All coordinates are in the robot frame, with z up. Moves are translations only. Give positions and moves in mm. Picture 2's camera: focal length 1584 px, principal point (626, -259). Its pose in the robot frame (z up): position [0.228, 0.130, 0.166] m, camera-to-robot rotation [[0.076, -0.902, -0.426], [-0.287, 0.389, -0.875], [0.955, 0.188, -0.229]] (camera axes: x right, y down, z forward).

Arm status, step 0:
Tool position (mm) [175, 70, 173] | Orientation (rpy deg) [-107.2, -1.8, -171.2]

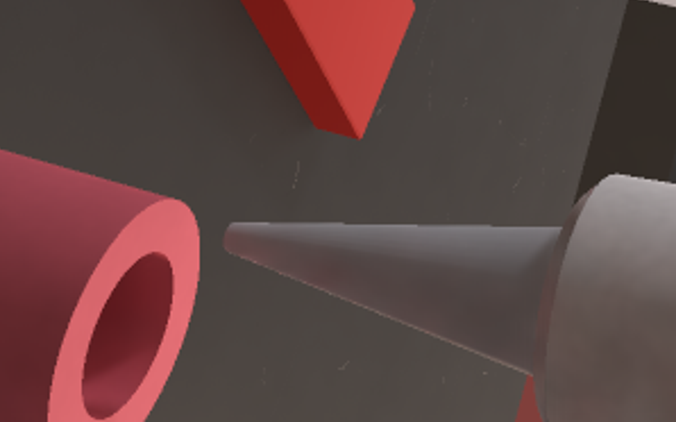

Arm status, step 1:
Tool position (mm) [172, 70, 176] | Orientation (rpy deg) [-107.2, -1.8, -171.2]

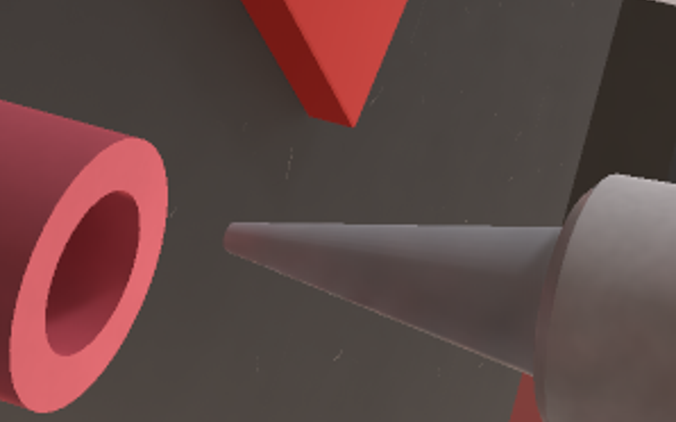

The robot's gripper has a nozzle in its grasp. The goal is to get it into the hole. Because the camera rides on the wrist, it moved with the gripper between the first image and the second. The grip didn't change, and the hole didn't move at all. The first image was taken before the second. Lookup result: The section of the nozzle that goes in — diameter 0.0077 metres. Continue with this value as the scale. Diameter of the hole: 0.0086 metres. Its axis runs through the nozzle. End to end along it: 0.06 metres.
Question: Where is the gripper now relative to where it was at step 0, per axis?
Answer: [-3, 0, 3]
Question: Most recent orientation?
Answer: [-107.2, -1.8, -171.2]
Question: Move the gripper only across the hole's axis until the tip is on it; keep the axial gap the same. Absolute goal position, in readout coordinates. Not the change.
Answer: [172, 75, 176]
